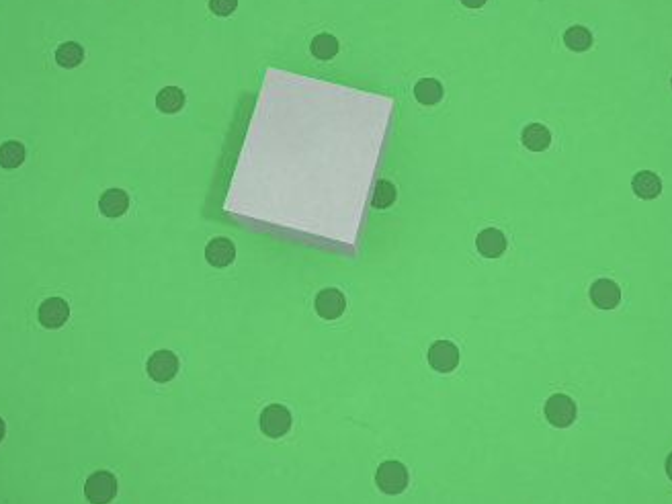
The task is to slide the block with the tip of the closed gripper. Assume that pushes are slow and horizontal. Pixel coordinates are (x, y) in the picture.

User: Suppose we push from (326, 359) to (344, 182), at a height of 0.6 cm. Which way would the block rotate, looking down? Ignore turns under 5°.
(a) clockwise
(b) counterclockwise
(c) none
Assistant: b

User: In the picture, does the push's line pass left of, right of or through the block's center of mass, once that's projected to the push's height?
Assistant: Right of it

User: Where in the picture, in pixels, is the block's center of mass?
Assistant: (314, 167)

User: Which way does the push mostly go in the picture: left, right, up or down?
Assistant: up
